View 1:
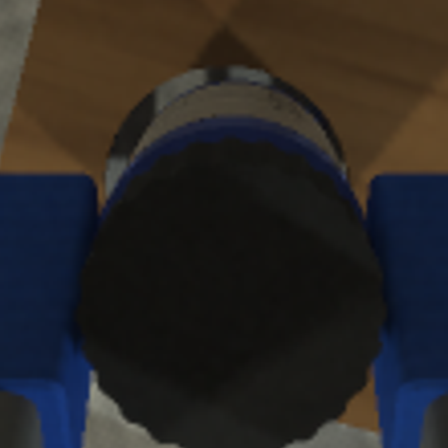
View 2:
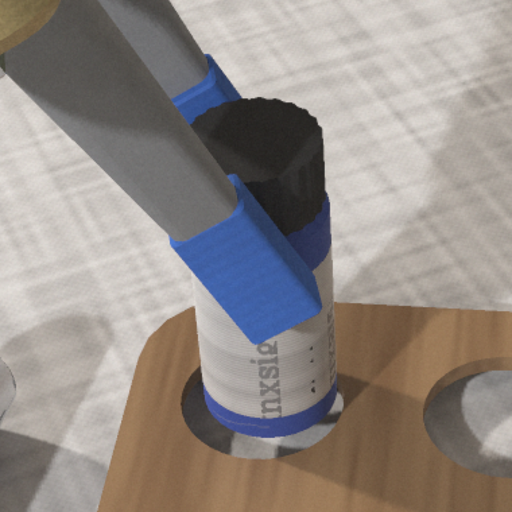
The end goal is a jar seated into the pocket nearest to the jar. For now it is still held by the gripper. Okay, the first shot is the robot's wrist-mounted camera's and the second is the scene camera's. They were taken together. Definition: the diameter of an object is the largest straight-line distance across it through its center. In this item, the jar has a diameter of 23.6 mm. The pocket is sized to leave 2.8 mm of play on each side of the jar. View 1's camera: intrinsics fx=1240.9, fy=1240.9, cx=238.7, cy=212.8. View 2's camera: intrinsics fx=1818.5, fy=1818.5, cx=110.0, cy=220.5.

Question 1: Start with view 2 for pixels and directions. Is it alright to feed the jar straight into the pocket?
Yes. It's lined up and straight, so push it straight in.
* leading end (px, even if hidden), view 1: [235, 178]
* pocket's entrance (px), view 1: [226, 189]
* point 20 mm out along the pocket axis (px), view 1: [224, 223]
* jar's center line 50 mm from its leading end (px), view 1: [232, 286]
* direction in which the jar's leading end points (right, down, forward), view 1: [0.00, -0.20, 0.98]
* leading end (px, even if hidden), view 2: [271, 397]
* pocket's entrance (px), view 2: [262, 399]
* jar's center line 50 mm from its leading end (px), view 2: [255, 177]
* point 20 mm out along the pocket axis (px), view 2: [255, 317]
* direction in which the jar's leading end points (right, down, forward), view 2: [0.11, 0.77, 0.63]
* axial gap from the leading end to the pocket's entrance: 1.2 mm
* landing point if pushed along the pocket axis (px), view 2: [271, 402]
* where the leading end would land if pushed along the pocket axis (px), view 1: [235, 176]
